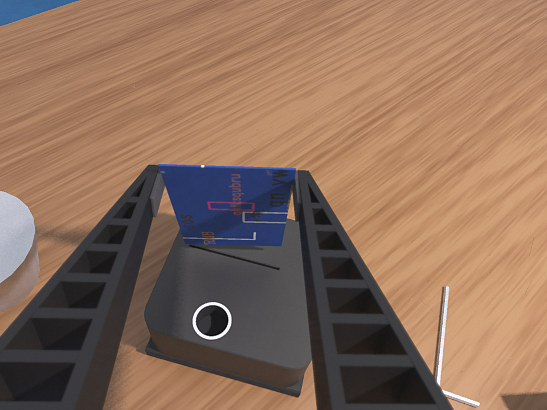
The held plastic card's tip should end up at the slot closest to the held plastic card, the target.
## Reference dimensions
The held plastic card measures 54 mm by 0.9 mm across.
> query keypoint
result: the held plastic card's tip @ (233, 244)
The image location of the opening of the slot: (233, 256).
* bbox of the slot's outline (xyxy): [190, 244, 277, 269]
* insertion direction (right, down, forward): [-0.10, 0.57, 0.81]
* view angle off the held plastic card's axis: 21°
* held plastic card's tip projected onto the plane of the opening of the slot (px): (233, 255)

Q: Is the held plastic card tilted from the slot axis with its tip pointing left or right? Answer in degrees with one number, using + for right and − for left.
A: +2

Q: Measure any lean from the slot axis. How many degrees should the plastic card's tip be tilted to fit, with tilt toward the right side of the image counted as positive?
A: -2°

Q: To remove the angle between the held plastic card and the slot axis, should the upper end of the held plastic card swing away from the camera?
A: yes

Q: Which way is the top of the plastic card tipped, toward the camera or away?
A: toward

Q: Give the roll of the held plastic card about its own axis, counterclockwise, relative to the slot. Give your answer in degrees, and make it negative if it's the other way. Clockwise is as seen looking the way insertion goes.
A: +14

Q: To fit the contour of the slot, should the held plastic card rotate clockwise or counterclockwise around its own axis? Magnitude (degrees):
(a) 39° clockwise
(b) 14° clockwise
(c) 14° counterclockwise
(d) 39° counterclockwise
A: b
